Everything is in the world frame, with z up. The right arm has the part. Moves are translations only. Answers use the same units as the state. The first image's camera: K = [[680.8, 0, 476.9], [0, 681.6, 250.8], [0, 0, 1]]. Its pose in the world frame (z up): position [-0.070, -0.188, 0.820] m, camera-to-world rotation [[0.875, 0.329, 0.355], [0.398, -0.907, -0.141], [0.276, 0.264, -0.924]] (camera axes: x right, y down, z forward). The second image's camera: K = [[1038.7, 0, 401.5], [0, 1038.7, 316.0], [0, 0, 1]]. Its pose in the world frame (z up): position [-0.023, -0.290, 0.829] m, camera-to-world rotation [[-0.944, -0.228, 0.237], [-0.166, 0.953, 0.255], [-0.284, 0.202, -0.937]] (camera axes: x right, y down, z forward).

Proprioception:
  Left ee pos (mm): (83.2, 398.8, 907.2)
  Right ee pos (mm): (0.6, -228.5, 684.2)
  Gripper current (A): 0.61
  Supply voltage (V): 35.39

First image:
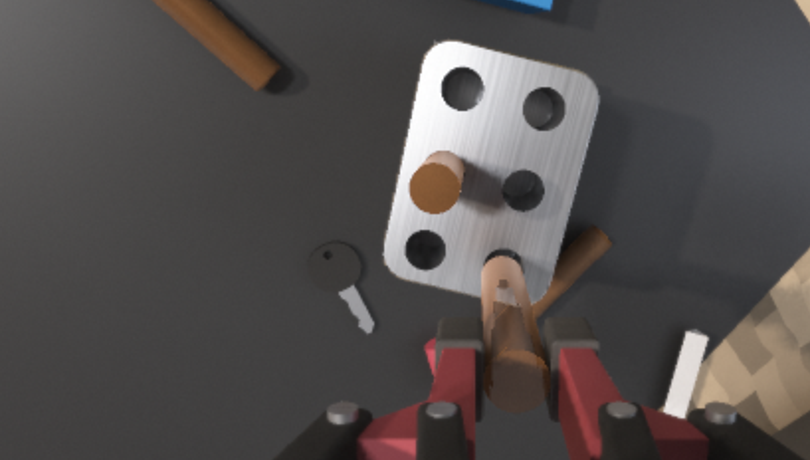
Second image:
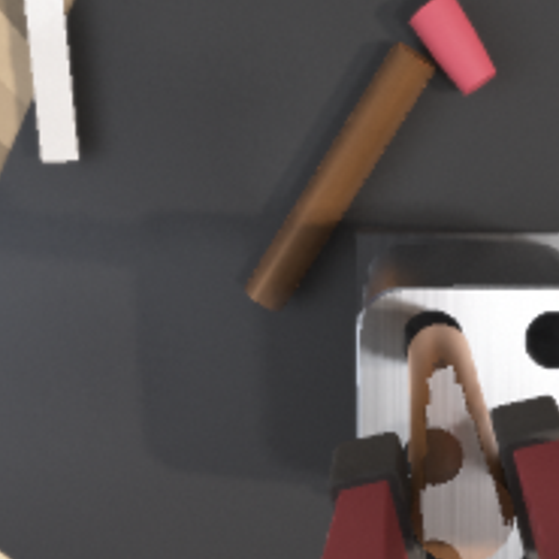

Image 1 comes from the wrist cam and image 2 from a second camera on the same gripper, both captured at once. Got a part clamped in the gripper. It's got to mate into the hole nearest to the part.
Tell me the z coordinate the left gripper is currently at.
907.2
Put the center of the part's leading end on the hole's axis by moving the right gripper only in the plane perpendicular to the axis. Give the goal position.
(1.7, -228.5, 684.5)
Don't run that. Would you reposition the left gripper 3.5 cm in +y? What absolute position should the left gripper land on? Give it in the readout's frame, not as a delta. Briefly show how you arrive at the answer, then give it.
Now at (83.2, 398.8, 907.2)
Move by (0.0, 35.0, 0.0)
x: 83.2 + 0.0 = 83.2
y: 398.8 + 35.0 = 433.8
z: 907.2 + 0.0 = 907.2
Final answer: (83.2, 433.8, 907.2)
